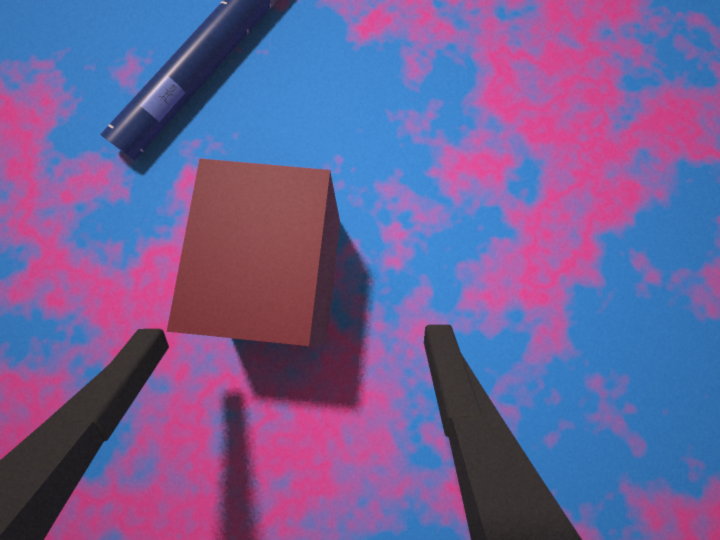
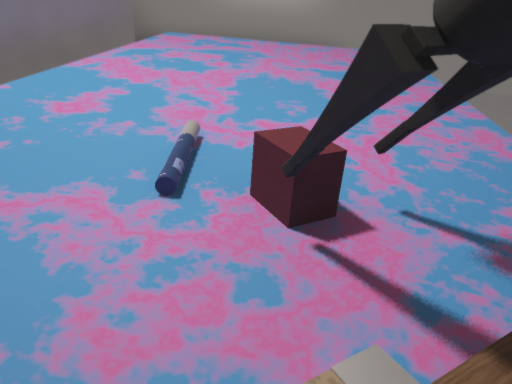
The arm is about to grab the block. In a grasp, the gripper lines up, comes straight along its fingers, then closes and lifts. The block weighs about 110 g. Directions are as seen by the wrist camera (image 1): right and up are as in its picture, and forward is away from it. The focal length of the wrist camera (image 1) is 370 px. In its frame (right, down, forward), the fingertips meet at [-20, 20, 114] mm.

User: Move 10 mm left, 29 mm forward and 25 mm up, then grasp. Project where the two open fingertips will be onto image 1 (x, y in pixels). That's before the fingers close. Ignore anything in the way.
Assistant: [180, 260] and [384, 257]

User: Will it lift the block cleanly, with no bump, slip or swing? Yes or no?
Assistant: Yes
